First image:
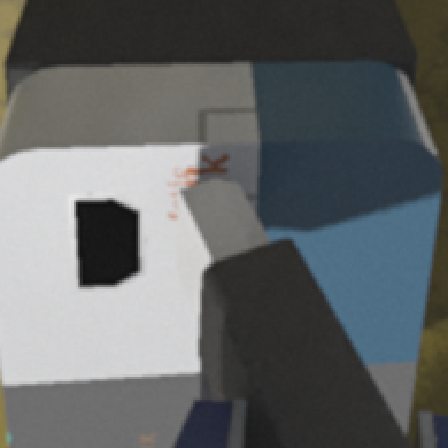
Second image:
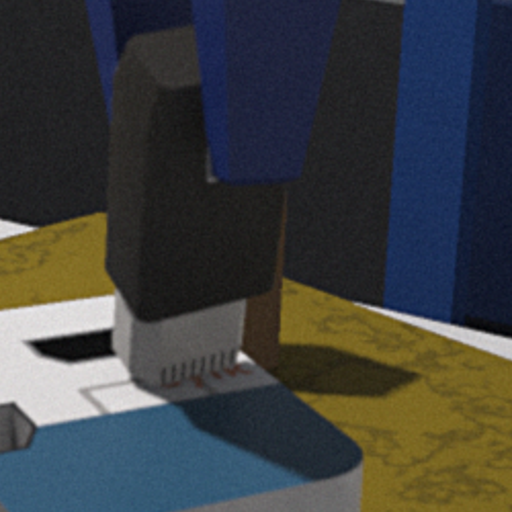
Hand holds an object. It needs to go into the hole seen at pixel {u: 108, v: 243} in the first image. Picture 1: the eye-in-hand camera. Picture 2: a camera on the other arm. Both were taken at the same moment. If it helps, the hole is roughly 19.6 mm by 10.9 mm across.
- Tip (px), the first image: (206, 220)
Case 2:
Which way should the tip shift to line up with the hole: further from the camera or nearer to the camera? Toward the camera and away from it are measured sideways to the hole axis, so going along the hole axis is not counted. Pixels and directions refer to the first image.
Further
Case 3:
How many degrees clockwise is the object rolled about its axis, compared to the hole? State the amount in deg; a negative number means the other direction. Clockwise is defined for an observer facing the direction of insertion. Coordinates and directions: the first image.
0
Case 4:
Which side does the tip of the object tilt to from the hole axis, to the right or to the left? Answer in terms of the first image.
Left
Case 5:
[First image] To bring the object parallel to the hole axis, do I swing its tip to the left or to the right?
Right
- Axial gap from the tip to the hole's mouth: 0.0035 m
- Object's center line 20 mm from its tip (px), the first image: (254, 318)
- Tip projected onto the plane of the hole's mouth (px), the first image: (206, 206)
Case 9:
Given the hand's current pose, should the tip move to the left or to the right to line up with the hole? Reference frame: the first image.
Left
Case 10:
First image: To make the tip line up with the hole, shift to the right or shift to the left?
Left
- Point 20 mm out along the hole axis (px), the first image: (97, 339)
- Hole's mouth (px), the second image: (97, 344)
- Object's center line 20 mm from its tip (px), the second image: (191, 258)
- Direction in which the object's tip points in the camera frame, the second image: [-0.15, 0.73, 0.66]
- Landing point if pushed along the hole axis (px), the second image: (182, 375)
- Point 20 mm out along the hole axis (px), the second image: (98, 228)
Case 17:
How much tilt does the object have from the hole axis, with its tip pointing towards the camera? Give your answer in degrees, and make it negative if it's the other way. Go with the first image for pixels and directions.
6
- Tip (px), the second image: (182, 354)
